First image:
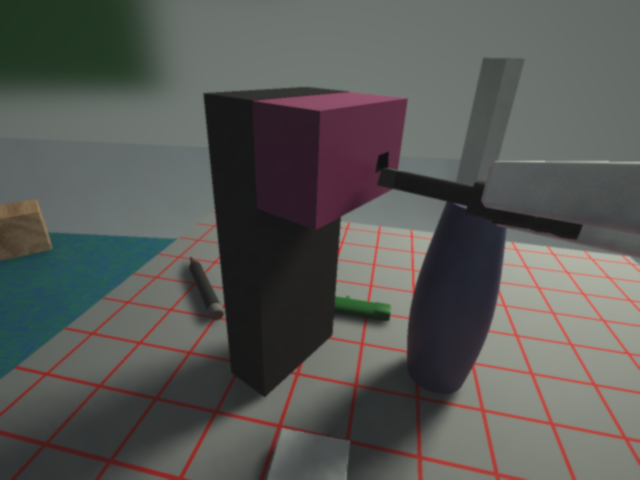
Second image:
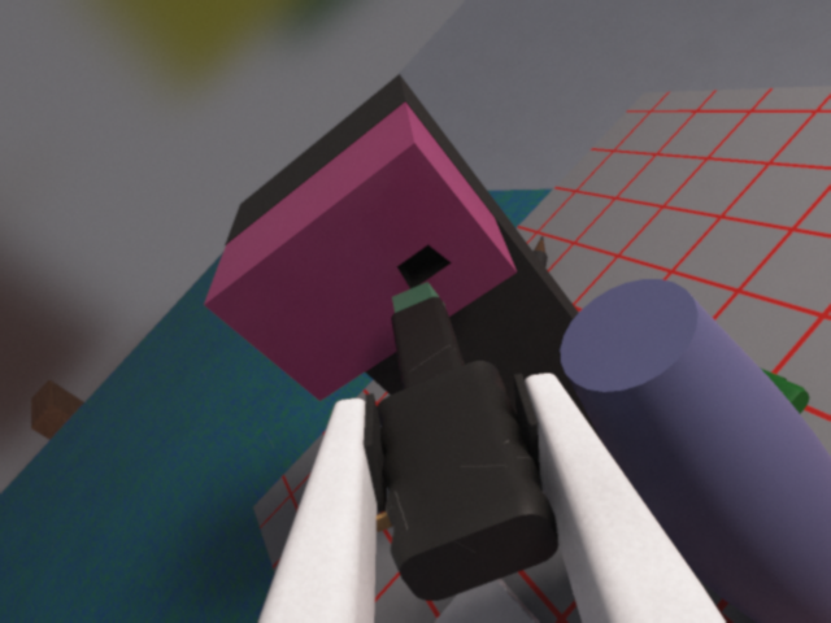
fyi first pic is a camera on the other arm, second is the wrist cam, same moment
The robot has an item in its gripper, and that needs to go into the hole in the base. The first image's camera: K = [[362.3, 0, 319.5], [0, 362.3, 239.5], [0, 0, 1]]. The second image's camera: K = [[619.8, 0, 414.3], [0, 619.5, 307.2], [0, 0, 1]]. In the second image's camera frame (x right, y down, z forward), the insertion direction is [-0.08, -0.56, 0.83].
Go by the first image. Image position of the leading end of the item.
x=383, y=176
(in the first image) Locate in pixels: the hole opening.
x=382, y=162
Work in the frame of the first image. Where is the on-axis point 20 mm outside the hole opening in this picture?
x=420, y=170
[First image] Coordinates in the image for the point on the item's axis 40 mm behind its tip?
x=469, y=195
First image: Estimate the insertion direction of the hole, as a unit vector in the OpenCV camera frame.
[-0.80, -0.30, 0.52]
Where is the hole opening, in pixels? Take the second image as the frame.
x=421, y=266
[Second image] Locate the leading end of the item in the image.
x=415, y=300
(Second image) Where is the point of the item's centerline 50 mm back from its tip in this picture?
x=447, y=428
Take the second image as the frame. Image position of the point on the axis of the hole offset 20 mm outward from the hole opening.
x=429, y=307
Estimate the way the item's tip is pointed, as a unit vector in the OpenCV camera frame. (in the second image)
[-0.13, -0.52, 0.84]
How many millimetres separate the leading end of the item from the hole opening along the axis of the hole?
4.7 mm
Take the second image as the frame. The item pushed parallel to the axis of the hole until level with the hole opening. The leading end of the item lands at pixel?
x=414, y=291
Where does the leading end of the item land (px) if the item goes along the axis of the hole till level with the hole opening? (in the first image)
x=375, y=174
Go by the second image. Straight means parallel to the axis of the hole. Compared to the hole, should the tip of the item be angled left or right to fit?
Right.
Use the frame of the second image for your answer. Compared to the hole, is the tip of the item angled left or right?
Left.
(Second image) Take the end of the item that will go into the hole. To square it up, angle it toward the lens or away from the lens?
Toward the lens
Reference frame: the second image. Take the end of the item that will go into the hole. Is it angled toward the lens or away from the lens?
Away from the lens
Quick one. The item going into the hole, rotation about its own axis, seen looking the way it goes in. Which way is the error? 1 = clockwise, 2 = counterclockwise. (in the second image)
1
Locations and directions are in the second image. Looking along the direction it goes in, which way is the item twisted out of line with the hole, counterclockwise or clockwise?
It's twisted 14.7° clockwise out of line.
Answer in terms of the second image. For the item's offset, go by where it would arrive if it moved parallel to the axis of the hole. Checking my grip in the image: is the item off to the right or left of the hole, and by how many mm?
Left, 3.1 mm
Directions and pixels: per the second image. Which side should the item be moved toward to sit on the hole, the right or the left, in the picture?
right
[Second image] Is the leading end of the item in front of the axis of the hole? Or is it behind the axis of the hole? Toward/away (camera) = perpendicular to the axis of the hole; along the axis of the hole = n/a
behind
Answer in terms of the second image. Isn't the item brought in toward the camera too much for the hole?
No
